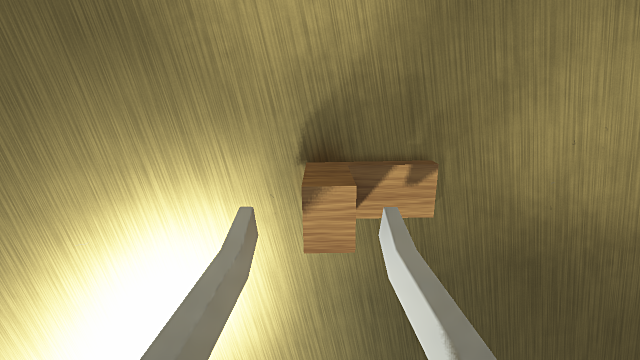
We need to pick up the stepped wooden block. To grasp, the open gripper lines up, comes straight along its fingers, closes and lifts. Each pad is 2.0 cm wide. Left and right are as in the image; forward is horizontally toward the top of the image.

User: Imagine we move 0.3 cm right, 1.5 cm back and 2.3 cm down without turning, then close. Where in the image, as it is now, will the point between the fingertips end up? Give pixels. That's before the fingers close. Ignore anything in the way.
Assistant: [324, 228]

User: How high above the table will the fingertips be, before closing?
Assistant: 1.2 cm

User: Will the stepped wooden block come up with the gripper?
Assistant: Yes.

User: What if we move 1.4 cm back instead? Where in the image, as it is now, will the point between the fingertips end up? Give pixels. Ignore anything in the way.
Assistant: [318, 247]

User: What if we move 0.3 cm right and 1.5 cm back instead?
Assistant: [325, 249]
